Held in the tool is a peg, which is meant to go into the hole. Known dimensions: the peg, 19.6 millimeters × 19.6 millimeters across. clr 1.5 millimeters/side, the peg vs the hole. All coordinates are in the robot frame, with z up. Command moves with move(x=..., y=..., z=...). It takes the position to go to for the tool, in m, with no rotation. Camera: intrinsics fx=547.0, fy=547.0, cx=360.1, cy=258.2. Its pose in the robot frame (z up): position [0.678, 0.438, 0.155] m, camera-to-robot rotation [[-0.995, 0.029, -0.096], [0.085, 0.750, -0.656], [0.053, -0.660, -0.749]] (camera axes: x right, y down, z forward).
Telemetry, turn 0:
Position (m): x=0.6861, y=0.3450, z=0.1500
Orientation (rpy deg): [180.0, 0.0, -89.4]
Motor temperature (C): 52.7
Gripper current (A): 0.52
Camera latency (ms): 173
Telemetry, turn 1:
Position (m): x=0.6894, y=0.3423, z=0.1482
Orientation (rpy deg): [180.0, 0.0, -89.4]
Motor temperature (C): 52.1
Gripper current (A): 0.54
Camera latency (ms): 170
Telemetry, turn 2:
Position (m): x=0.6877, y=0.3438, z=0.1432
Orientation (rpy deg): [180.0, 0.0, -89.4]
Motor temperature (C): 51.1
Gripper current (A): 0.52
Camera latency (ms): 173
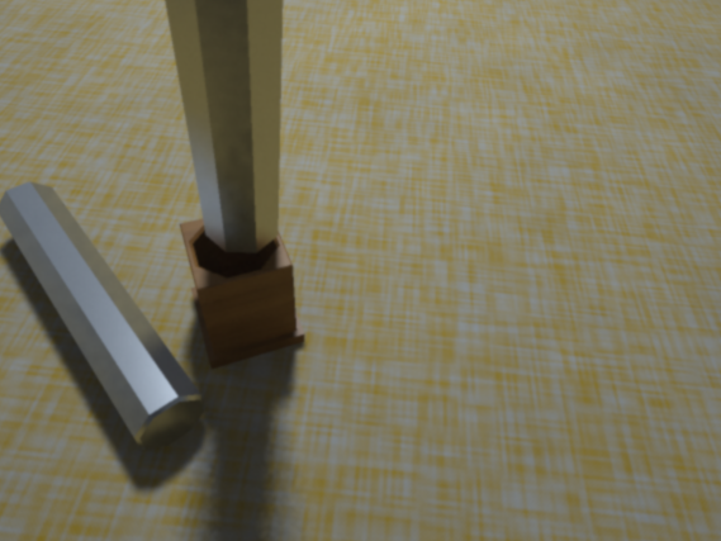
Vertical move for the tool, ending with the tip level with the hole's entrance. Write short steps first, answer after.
Now at x=0.6877, y=0.3438, z=0.1432
Move by x=0.0000, y=0.0000, z=-0.0064
x: 0.6877 + 0.0000 = 0.6877
y: 0.3438 + 0.0000 = 0.3438
z: 0.1432 - 0.0064 = 0.1368
Final answer: move(x=0.6877, y=0.3438, z=0.1368)
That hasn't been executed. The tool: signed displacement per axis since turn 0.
x=0.0016, y=-0.0012, z=-0.0068
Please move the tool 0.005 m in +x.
move(x=0.6927, y=0.3438, z=0.1432)
